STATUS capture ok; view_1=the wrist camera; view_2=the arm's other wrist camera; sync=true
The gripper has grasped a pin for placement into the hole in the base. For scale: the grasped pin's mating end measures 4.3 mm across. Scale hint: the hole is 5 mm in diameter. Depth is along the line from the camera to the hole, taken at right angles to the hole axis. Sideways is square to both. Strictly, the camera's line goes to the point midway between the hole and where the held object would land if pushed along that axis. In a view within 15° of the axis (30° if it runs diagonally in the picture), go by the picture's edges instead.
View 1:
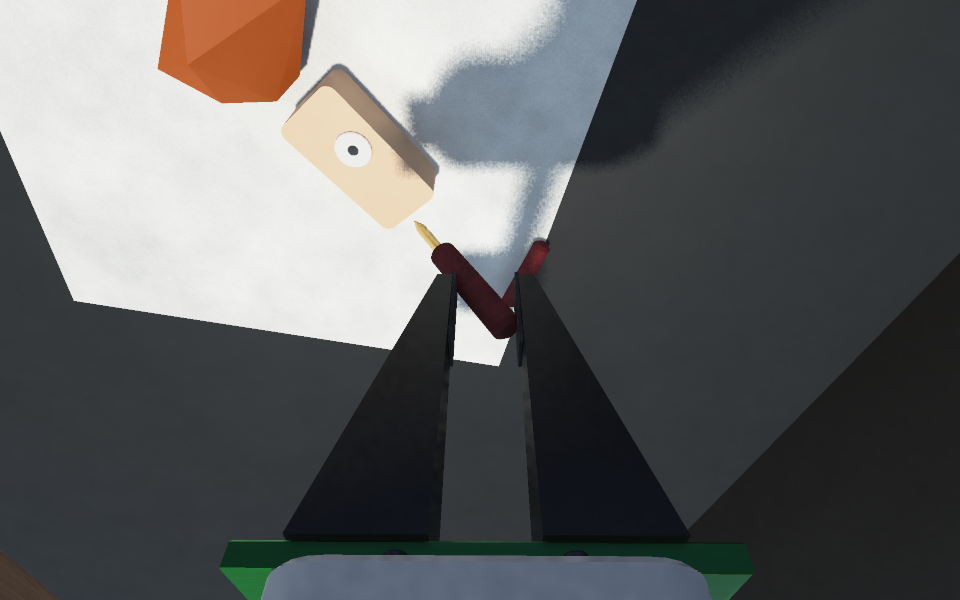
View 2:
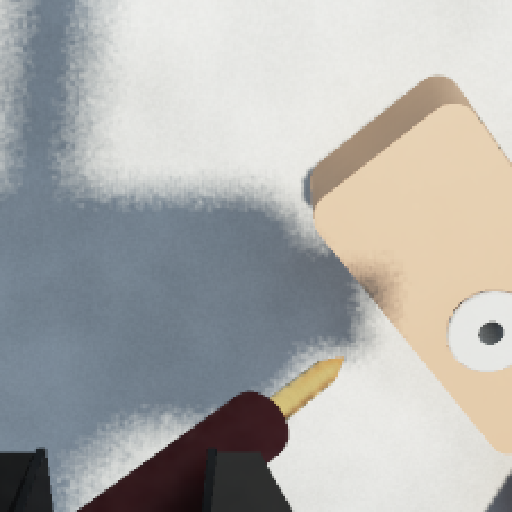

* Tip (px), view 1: (414, 221)
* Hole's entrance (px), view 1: (353, 150)
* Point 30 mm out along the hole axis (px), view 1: (338, 182)
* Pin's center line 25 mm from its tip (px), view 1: (441, 252)
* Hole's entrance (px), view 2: (491, 333)
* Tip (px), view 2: (342, 358)
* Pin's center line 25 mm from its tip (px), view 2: (261, 421)
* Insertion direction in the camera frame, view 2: [0.00, -0.54, 0.84]
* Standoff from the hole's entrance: 38.9 mm
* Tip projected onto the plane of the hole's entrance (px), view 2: (332, 269)
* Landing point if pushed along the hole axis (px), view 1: (423, 176)
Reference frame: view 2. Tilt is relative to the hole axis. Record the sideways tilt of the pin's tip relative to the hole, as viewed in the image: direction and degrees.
Right, 28.6°
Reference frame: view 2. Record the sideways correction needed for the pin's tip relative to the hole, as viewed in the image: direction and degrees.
Left, 28.6°
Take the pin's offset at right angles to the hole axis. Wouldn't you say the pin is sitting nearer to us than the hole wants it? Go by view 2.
Yes
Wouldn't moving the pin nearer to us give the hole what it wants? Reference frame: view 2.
No
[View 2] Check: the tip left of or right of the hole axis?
Left
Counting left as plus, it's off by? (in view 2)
25.9 mm
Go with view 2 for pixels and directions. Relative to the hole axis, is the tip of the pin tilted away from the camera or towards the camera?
Away
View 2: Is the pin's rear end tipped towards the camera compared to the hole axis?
Yes
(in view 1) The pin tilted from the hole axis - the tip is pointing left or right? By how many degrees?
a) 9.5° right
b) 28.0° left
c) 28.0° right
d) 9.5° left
b
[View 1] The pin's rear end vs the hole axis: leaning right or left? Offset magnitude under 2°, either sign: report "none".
Right
